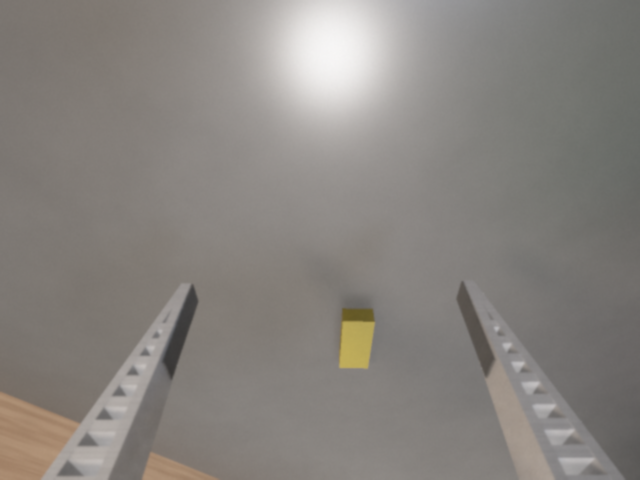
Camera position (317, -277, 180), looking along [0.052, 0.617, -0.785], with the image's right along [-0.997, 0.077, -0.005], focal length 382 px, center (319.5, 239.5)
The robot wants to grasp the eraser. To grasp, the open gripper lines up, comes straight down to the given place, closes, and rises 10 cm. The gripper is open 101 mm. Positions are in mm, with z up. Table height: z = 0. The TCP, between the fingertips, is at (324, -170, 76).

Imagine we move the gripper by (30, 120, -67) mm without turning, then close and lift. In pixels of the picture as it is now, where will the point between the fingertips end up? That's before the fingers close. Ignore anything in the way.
(295, 341)

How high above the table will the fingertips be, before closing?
9 mm

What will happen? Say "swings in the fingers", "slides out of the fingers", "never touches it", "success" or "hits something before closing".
hits something before closing
